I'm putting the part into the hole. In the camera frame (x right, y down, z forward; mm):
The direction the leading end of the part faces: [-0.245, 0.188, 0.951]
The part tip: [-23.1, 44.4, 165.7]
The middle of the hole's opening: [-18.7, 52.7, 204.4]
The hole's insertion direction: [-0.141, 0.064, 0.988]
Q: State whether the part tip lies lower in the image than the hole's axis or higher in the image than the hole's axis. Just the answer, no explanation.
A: Higher

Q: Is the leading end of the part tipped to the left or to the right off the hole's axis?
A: Left

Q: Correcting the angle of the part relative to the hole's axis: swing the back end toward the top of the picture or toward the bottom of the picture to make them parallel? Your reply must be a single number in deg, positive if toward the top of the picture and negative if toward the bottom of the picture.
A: -7

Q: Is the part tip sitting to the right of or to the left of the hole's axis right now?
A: Left
